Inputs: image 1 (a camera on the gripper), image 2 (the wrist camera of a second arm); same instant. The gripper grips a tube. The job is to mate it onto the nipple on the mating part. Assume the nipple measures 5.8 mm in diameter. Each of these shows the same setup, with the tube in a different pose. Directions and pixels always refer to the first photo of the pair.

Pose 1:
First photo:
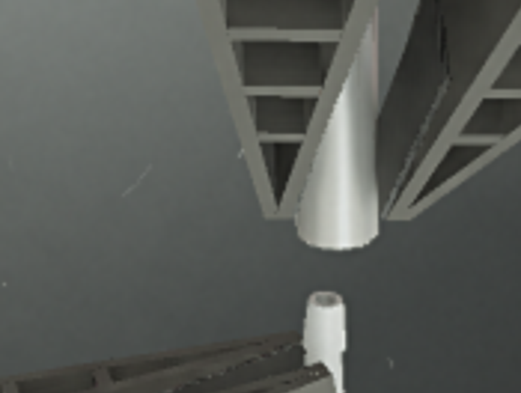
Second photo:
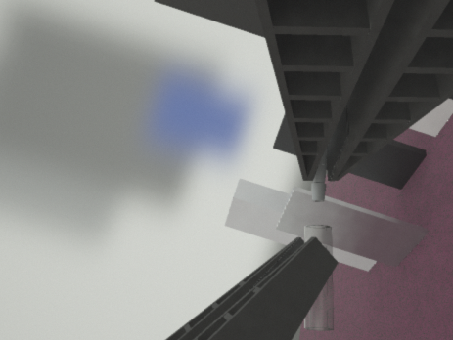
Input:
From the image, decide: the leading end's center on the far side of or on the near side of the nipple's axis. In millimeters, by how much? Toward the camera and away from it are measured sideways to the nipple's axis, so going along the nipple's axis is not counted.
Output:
far side, 0.9 mm
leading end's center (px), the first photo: (336, 233)
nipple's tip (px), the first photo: (325, 299)
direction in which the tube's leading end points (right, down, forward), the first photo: [0.06, 0.94, 0.34]

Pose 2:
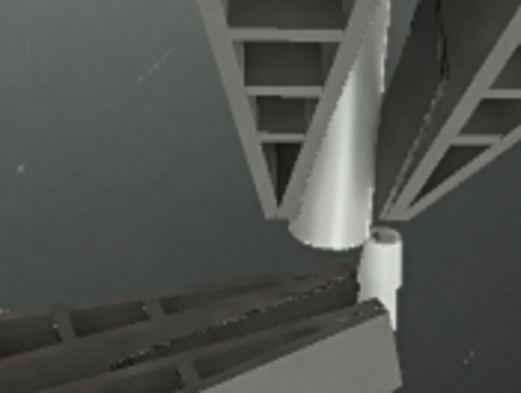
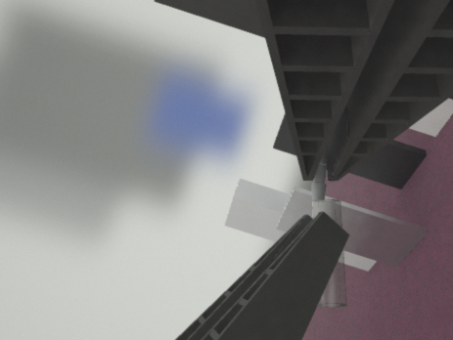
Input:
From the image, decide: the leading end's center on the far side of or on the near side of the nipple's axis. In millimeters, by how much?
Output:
near side, 1.4 mm
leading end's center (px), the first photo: (328, 232)
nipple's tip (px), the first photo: (383, 236)
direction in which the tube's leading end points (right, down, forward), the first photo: [-0.02, 0.93, 0.37]

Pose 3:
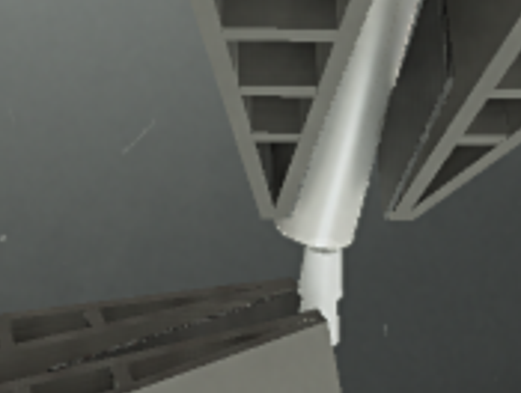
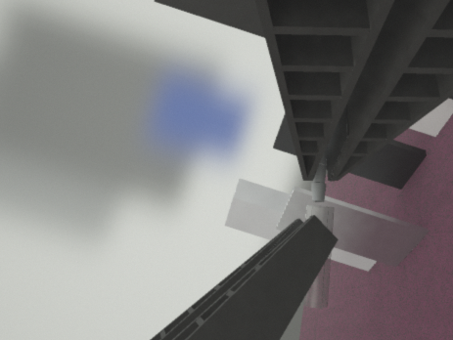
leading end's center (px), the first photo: (312, 231)
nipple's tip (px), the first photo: (323, 246)
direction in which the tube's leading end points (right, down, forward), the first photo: [-0.19, 0.92, 0.34]

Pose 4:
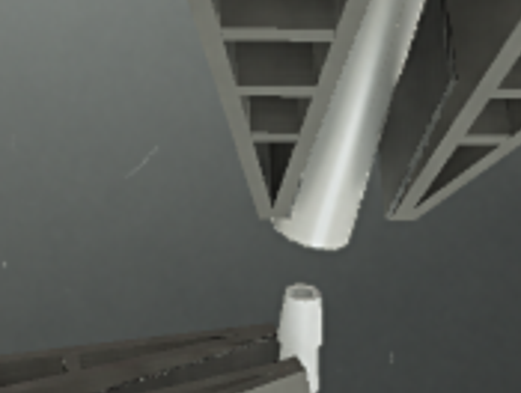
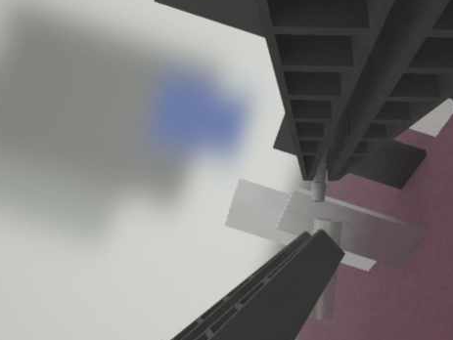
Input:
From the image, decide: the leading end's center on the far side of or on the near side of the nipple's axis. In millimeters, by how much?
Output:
far side, 5.0 mm
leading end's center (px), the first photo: (308, 231)
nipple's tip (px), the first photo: (302, 292)
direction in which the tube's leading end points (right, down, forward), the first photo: [-0.22, 0.91, 0.35]

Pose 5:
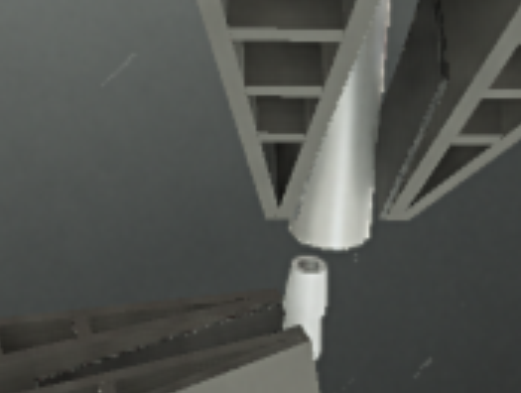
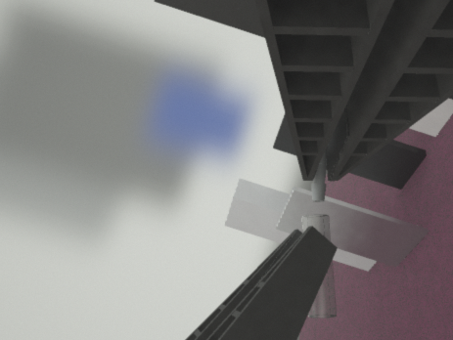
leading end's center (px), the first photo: (328, 232)
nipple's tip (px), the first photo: (309, 265)
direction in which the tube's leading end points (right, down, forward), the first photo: [-0.02, 0.93, 0.37]
